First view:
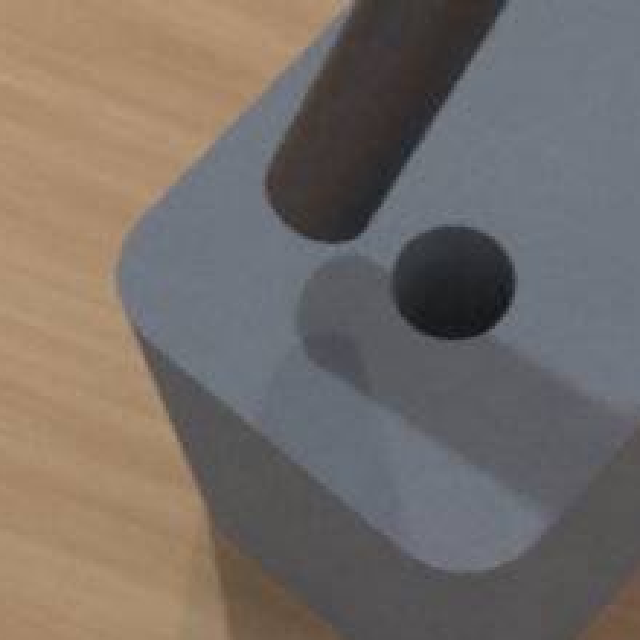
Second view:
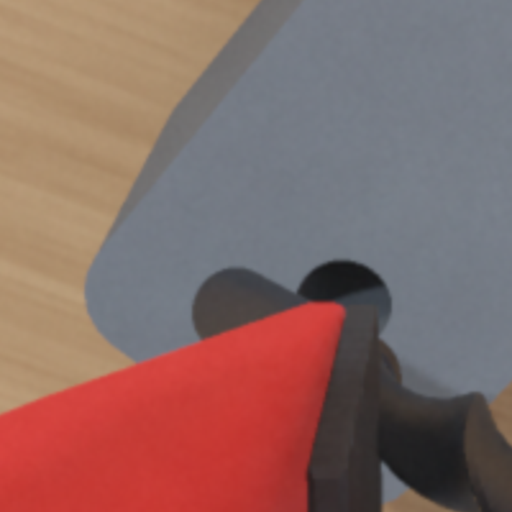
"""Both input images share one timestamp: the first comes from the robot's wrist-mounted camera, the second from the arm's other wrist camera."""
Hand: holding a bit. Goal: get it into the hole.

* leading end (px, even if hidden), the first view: [315, 201]
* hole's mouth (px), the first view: [453, 282]
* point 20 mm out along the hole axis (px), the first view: [447, 147]
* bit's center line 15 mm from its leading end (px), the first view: [395, 63]
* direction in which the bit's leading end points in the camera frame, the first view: [-0.41, 0.39, 0.83]
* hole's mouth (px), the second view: [343, 304]
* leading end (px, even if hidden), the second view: [232, 309]
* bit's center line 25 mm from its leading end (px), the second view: [323, 365]
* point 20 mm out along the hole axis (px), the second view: [327, 395]
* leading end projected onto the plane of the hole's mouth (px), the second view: [242, 278]
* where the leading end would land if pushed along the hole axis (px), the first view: [323, 249]

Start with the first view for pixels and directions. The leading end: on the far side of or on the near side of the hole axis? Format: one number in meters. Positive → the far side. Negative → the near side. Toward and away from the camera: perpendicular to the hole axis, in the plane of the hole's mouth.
0.0037

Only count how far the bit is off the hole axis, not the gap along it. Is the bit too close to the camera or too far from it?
Too far

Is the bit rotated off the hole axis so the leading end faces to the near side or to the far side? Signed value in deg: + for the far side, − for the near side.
-9

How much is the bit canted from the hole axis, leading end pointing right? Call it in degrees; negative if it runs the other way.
-25

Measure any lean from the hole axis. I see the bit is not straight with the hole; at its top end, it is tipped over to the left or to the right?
It is tipped to the right.
